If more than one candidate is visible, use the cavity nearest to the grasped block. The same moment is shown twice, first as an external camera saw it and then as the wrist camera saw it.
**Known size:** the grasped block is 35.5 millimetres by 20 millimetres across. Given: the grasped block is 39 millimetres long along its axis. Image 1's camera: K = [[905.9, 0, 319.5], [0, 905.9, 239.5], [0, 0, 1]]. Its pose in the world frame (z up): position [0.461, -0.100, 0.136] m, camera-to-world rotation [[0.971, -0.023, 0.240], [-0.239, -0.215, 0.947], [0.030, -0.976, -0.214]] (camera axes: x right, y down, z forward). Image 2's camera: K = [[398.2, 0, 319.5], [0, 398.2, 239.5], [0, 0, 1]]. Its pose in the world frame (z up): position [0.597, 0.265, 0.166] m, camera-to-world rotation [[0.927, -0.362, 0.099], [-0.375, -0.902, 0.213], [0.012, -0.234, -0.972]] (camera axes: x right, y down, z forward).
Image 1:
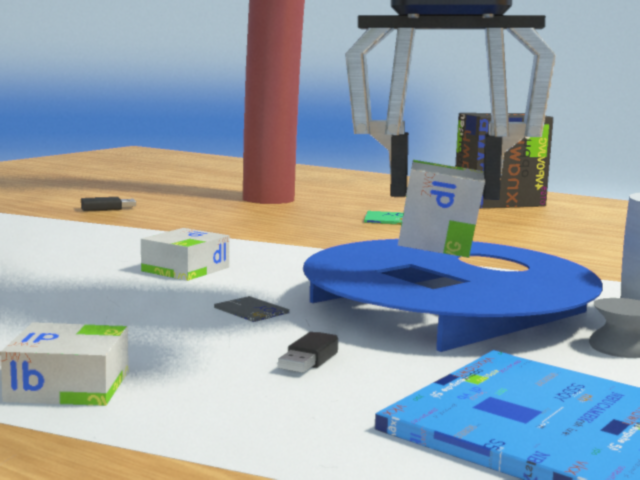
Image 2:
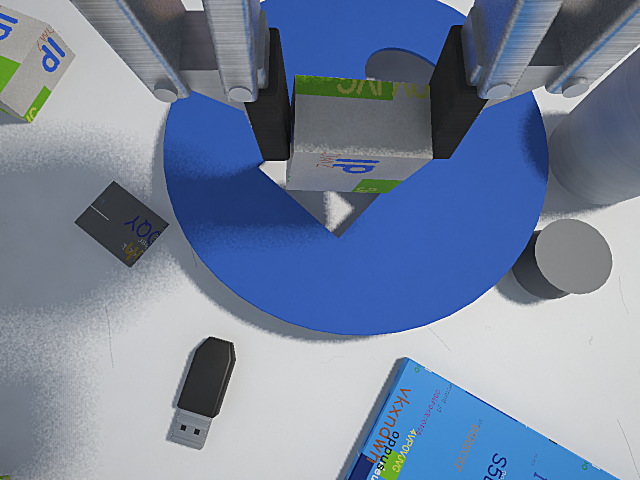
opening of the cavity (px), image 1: (421, 275)
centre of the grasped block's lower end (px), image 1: (433, 245)
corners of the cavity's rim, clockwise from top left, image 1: (372, 270), (410, 263), (471, 281), (433, 289)
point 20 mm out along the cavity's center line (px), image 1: (423, 237)
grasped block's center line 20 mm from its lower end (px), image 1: (440, 207)
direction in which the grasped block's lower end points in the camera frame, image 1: [-0.13, 0.93, 0.35]
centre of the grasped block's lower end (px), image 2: (337, 163)
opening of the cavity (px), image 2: (321, 177)
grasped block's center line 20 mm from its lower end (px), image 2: (349, 143)
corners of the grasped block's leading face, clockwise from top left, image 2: (286, 133), (386, 138), (386, 193), (285, 189)
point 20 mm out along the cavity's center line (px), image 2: (321, 154)
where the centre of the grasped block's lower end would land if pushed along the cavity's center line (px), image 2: (334, 181)
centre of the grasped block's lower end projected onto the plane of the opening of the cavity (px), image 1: (431, 277)
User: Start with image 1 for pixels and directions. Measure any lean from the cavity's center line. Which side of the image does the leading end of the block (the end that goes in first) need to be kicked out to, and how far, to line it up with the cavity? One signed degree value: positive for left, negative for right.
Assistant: -7°
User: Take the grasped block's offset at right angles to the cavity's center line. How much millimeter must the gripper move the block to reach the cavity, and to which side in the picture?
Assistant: 5.4 mm to the left
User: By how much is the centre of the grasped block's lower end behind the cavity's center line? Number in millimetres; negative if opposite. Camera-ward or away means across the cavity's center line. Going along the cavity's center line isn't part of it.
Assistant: -2.0
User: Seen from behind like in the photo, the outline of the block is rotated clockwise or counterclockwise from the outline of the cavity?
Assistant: counterclockwise
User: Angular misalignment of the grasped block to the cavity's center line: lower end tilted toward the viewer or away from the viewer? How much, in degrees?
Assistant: 7° away
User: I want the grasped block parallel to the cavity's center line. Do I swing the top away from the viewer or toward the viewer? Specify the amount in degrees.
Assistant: 7° away
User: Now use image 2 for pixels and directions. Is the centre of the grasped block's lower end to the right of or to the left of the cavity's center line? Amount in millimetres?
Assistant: 5.5 mm right
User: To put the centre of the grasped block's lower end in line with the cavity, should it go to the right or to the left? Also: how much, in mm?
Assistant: 5.5 mm left
